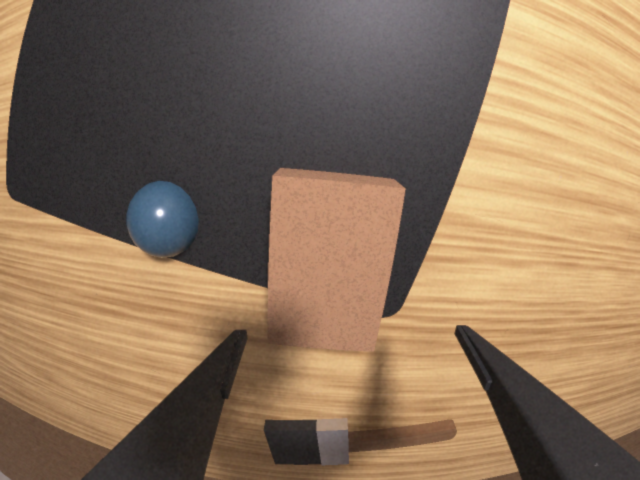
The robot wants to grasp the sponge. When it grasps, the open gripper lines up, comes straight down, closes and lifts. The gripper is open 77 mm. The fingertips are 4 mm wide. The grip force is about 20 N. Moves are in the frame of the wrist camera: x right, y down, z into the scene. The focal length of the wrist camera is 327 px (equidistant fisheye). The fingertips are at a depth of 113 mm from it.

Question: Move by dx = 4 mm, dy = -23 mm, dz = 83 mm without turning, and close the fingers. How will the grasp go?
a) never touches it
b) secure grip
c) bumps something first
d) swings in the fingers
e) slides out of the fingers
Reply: c
